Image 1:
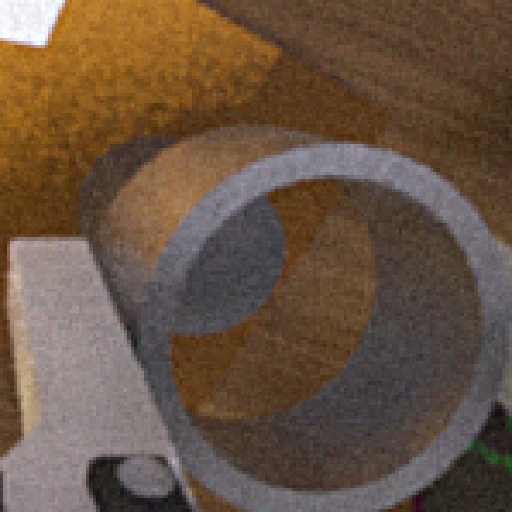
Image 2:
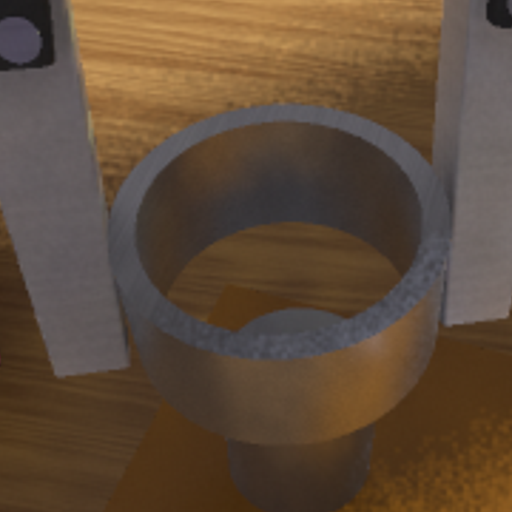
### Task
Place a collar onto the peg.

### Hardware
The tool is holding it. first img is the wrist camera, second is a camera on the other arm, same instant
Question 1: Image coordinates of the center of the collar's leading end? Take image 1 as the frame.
(244, 287)
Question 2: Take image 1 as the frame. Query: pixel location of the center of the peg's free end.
(200, 254)
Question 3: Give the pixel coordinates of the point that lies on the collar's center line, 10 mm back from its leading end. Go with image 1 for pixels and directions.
(284, 310)
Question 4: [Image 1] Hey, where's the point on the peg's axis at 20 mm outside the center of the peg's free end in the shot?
(258, 309)
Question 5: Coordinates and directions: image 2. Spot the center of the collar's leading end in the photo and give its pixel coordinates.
(286, 315)
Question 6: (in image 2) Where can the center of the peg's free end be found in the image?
(301, 366)
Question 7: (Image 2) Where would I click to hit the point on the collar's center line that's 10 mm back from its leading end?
(282, 268)
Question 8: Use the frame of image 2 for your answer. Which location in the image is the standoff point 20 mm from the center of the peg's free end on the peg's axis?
(303, 268)
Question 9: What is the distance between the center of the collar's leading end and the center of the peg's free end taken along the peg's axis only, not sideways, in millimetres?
10.5 mm
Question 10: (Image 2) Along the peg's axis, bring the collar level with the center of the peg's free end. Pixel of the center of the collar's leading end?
(286, 364)
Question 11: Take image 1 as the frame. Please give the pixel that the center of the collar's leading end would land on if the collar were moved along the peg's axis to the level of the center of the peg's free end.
(214, 259)
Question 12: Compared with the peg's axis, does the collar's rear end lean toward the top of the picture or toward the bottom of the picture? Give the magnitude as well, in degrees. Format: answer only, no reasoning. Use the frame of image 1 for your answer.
Up, 5 degrees
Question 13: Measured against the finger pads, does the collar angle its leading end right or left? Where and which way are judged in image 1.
Left
